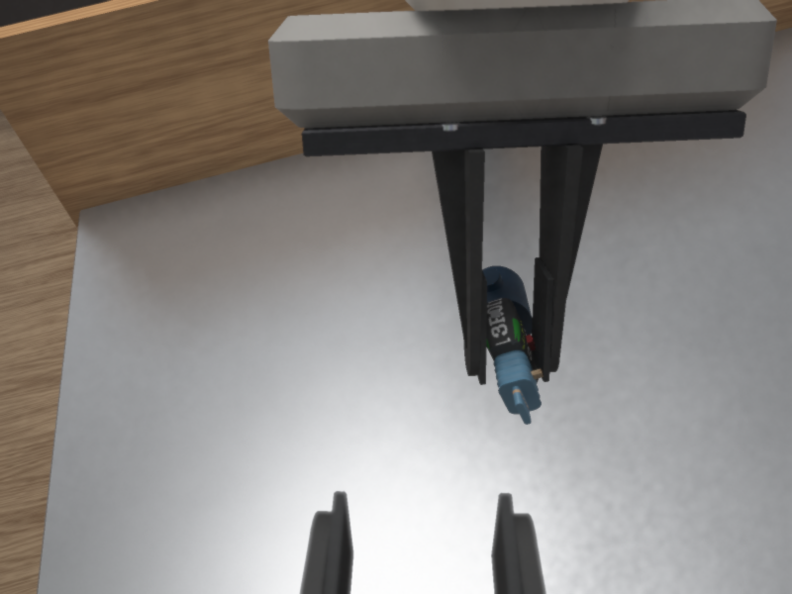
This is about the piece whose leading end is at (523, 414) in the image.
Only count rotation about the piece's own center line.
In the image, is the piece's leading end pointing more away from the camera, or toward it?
Toward
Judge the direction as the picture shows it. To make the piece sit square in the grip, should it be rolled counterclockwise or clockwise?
Clockwise
